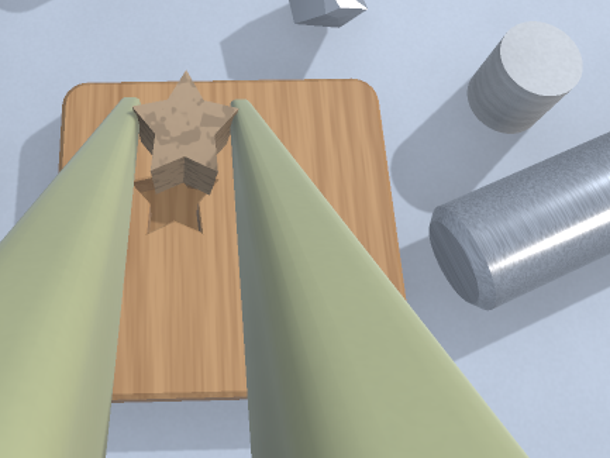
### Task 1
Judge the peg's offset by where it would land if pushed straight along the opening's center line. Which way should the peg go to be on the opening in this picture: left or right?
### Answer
left
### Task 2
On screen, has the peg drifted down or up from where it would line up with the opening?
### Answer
Down
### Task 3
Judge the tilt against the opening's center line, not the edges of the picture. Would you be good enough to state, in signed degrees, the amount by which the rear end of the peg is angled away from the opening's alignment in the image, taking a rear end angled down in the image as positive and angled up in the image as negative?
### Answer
+9°
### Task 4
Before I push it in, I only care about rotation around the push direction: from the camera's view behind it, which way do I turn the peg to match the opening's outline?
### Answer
Counterclockwise
